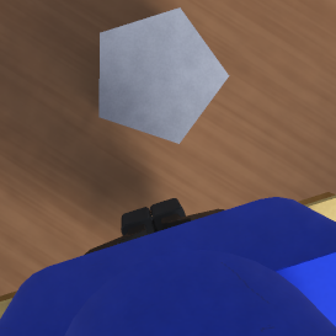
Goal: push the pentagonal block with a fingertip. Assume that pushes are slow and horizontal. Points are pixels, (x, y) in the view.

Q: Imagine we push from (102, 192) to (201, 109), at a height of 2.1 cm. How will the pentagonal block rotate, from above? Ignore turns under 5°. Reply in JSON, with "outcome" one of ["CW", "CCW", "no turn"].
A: {"outcome": "CCW"}
